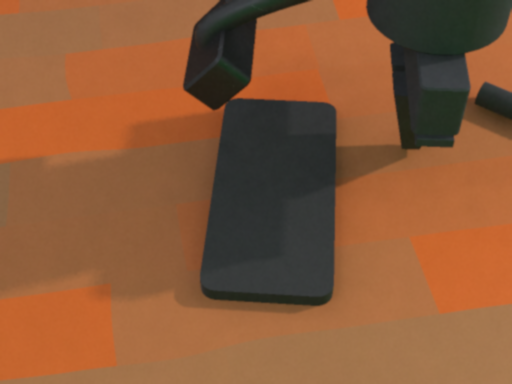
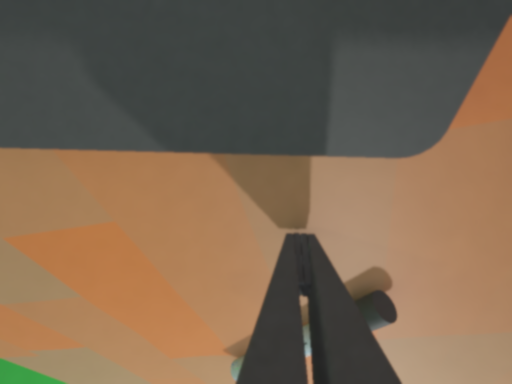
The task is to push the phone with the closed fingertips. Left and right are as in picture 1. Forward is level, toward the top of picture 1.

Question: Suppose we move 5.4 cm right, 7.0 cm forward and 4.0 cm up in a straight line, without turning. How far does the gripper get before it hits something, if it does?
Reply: All the way
